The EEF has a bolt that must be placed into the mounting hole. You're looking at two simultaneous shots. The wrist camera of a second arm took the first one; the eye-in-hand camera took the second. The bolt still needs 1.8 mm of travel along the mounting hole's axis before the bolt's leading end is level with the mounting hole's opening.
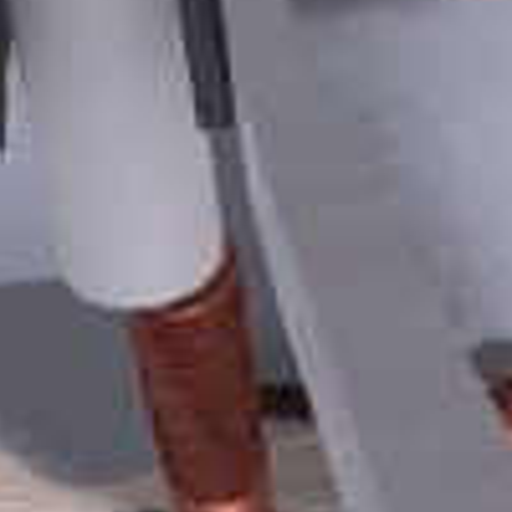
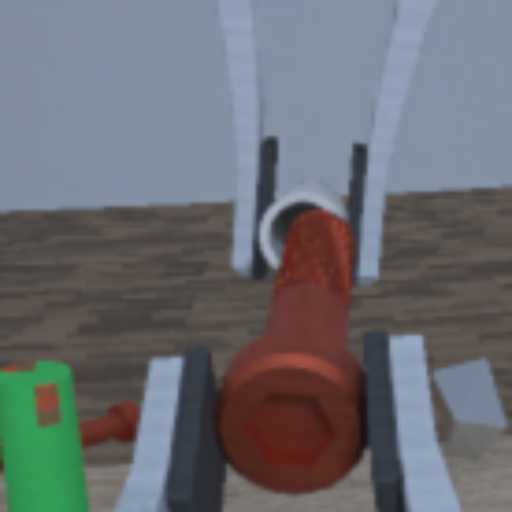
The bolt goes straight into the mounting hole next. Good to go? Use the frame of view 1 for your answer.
No. Tilt the bolt's tail end 12 degrees towards the camera, pivoting on its tip. Move the bolt 2.7 mm left. Then guide it straight in.
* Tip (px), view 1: (177,262)
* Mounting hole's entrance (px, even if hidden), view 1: (141,253)
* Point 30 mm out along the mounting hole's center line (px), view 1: (185,491)
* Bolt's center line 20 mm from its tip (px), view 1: (200,389)
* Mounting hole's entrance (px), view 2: (303,235)
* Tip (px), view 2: (320,240)
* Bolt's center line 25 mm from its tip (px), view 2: (311,296)
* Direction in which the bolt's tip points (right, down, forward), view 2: [0.01, -0.16, 0.99]
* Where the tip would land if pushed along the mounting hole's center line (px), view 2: (321,239)
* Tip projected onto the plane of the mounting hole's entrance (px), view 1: (175,246)

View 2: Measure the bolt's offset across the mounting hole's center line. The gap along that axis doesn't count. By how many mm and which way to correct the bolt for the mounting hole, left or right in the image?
2.6 mm left

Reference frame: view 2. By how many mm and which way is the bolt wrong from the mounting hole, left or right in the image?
2.6 mm right

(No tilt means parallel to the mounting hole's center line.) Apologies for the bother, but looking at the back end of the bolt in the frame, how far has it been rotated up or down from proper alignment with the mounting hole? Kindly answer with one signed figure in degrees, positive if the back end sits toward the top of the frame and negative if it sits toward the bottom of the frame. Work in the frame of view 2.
-12°

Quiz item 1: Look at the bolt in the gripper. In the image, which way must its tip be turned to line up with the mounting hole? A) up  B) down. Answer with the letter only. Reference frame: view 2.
B
